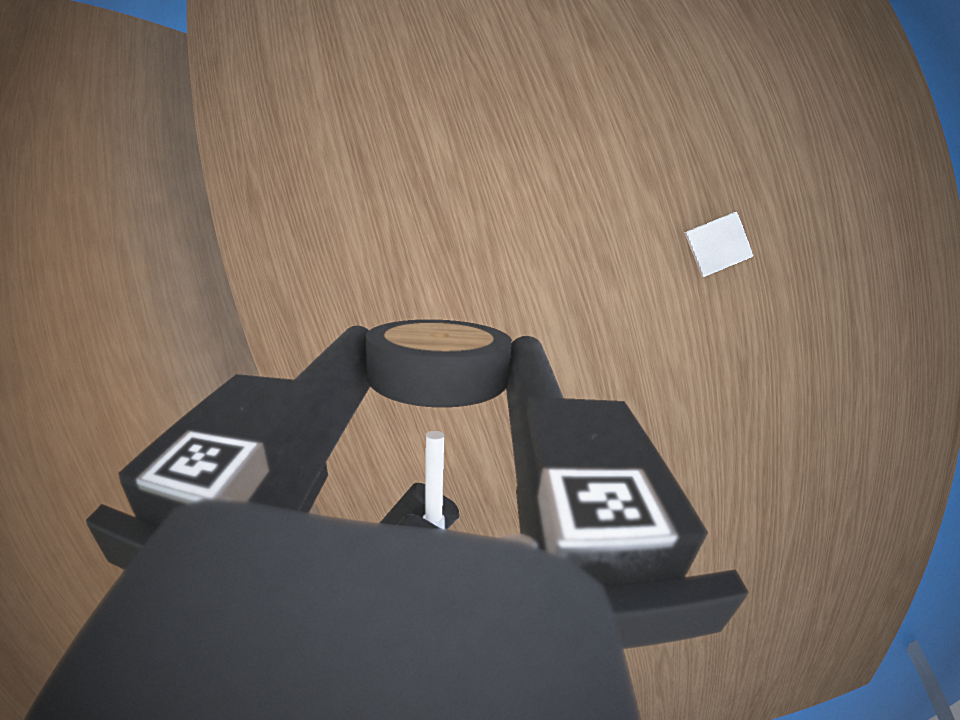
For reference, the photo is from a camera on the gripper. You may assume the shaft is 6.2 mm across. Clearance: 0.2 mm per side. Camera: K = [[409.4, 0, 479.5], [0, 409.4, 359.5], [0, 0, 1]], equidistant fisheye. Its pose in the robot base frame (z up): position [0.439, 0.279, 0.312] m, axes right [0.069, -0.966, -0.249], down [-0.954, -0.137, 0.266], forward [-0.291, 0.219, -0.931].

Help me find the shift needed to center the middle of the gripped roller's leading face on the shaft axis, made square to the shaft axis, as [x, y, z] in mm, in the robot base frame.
[0.0, -0.9, 3.1]
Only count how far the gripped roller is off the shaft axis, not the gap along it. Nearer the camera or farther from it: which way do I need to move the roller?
Nearer the camera.
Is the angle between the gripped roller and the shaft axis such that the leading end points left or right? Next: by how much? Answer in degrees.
0 degrees
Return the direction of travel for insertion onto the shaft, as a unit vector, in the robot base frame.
[-1.00, 0.00, -0.01]
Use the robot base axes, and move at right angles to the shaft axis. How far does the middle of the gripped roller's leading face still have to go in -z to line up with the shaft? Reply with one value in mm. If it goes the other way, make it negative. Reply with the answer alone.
-3.1
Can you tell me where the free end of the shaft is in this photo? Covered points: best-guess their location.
(435, 435)
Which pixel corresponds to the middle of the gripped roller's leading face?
(437, 379)
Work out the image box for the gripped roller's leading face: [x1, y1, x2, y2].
[367, 357, 507, 408]
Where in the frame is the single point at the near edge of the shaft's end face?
(435, 439)
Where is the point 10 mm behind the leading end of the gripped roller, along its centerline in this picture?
(438, 349)
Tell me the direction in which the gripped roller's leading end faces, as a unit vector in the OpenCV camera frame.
[-0.07, 0.95, 0.30]
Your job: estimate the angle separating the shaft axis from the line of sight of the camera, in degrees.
62
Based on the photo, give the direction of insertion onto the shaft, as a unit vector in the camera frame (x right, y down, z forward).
[-0.07, 0.95, 0.30]
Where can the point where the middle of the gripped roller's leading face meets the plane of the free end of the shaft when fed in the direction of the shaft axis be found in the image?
(435, 430)
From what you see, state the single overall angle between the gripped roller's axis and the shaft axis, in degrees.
0
